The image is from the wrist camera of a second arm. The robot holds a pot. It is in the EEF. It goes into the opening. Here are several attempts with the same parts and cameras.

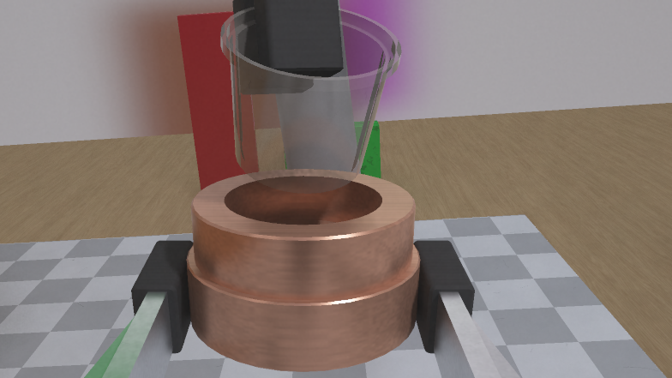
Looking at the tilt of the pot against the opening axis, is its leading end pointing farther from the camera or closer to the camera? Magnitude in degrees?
Farther, 20°

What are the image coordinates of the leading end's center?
(299, 154)

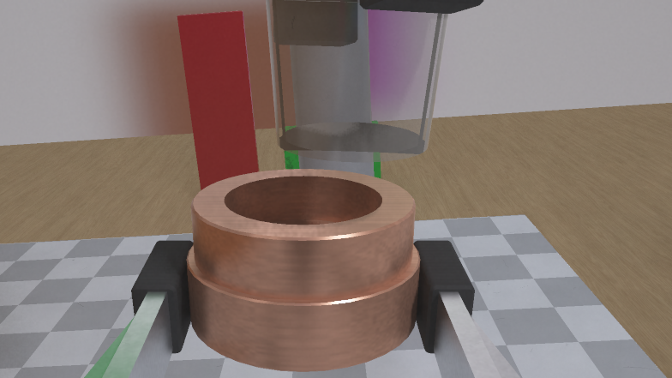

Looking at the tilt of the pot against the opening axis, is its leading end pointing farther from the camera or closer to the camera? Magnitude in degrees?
Farther, 1°

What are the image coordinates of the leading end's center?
(351, 142)

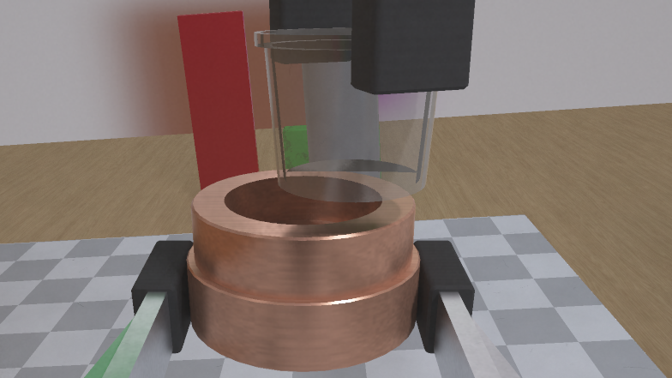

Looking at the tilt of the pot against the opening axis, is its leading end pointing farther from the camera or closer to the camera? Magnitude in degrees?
Closer, 1°

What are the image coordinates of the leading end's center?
(351, 180)

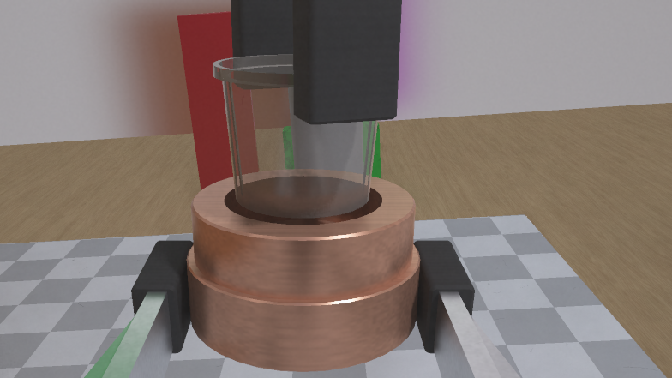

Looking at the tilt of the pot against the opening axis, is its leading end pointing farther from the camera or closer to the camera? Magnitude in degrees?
0°

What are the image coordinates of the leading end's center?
(302, 195)
